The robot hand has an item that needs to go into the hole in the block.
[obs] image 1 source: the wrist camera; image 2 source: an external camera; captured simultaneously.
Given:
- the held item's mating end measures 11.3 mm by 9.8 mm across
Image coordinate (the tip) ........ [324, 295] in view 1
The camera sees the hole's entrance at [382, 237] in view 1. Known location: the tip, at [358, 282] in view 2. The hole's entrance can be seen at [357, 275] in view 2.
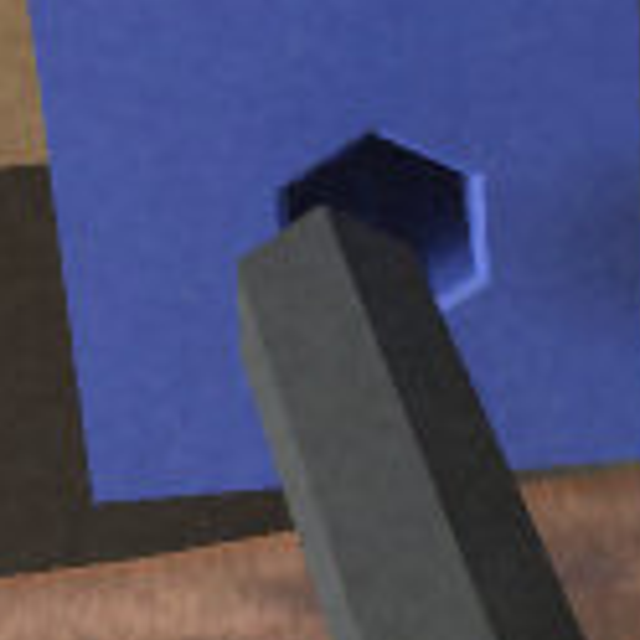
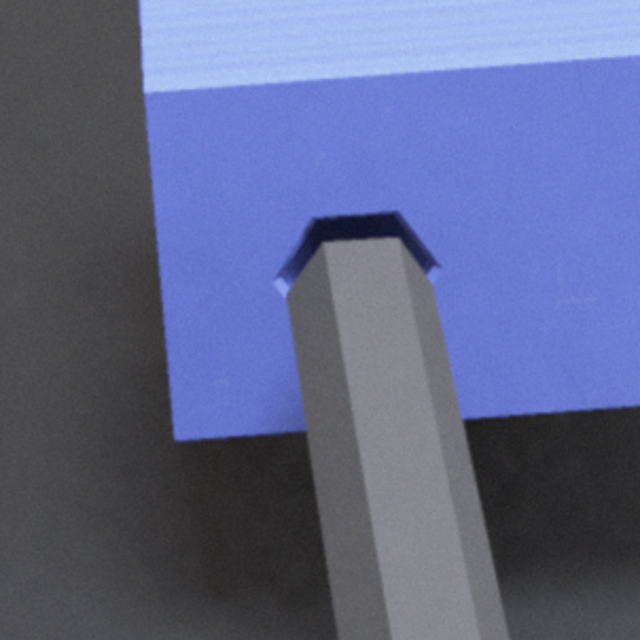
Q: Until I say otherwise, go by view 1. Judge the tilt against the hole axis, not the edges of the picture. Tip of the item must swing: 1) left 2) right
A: 2

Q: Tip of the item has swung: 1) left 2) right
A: 1

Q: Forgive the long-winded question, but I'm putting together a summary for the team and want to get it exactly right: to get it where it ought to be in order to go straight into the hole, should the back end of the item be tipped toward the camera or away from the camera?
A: Away

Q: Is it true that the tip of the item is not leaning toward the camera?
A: Yes

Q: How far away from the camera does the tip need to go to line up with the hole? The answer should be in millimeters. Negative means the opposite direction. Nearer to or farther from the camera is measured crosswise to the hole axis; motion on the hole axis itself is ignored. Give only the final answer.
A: 0

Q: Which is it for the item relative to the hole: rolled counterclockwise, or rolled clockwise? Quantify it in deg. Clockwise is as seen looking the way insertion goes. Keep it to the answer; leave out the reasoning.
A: Clockwise, 3 deg

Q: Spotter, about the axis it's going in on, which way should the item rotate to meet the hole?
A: Counterclockwise

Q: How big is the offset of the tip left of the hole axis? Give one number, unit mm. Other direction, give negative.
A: 4

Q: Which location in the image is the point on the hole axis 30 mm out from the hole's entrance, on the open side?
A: [411, 495]

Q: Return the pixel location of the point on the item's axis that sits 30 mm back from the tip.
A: [417, 543]

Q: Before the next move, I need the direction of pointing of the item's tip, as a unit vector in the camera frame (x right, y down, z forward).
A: [-0.17, -0.54, 0.82]

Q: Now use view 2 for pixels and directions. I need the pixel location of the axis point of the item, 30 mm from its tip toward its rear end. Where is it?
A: [411, 573]

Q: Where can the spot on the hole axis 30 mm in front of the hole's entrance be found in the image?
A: [395, 520]

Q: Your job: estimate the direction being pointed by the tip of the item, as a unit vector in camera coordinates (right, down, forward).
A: [-0.08, -0.62, 0.78]

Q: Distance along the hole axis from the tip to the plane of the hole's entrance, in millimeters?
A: 6 mm

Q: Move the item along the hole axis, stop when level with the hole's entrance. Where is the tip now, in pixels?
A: [351, 238]

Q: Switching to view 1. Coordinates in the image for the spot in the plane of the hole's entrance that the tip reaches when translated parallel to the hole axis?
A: [320, 248]
